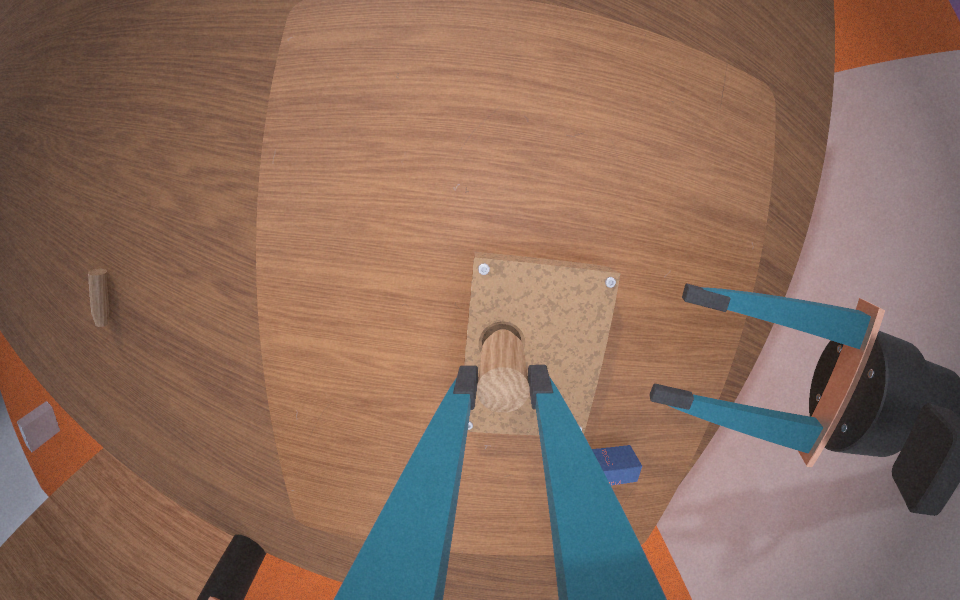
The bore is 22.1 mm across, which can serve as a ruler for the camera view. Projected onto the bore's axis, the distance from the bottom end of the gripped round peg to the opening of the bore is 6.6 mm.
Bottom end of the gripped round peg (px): (502, 342)
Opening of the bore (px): (501, 343)
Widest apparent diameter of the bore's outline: 40 px
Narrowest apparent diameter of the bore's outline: 36 px
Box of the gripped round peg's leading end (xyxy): [489, 329, 516, 354]
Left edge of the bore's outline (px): (482, 347)
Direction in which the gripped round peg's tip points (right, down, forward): [0.06, -0.26, 0.96]
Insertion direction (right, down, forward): [-0.01, -0.26, 0.96]
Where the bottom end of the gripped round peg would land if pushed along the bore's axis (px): (502, 337)
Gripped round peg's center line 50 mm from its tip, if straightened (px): (511, 388)
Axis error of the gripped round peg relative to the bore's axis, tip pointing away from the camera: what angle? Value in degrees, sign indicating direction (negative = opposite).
0.8
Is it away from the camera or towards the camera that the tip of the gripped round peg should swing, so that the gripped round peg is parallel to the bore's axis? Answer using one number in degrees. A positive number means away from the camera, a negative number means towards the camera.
-0.8
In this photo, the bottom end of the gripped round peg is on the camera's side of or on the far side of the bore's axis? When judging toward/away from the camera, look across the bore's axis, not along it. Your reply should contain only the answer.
Camera's side
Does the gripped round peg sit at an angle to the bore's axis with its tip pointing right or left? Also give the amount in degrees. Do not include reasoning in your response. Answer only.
Right, 3.8°
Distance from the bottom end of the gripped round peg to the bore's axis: 3.6 mm
